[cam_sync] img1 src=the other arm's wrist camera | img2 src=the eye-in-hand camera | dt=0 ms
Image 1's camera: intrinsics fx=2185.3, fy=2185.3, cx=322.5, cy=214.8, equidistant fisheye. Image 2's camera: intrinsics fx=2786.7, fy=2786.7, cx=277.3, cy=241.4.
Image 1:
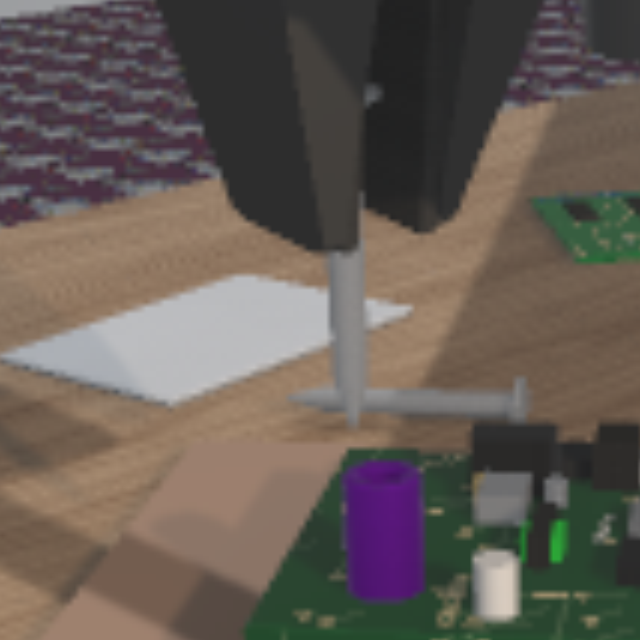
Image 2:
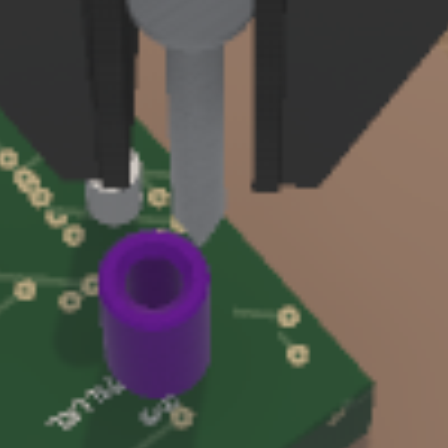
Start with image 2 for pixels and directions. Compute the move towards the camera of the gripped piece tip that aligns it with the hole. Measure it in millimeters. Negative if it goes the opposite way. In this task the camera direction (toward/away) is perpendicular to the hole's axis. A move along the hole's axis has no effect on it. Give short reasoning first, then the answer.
Image 2: tip at [200, 242], hole at [153, 277]
Image 1: tip at [353, 428], hole at [381, 473]
Let g be the gap along the axis, d the offset away from image 2's camera, and s the offset to the right in image 2
s ≈ 3.9 mm
In image 2 it looks 2.6 mm out along the axis: 0.44 g + 0.9 d - 0.02 s = 2.6
In image 1 it looks 5.2 mm out along the axis: 0.93 g - 0.26 d - 0.24 s = 5.2
Solving: g = 6.5 mm, d = -0.2 mm
Answer: -0.2
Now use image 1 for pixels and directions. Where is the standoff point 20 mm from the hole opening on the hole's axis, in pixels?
[374, 306]
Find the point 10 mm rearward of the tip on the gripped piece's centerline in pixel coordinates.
[349, 343]
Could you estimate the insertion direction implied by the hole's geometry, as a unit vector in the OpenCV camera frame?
[0.05, 0.97, 0.24]
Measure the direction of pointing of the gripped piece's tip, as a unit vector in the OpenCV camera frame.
[0.05, 0.97, 0.24]
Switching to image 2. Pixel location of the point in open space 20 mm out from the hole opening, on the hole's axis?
[145, 162]
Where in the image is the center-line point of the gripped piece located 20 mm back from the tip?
[196, 120]
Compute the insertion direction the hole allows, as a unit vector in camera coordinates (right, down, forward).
[-0.01, 0.45, 0.89]
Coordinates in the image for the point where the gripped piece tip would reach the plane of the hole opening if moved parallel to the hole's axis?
[201, 277]
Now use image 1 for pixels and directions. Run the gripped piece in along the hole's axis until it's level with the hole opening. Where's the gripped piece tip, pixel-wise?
[355, 481]
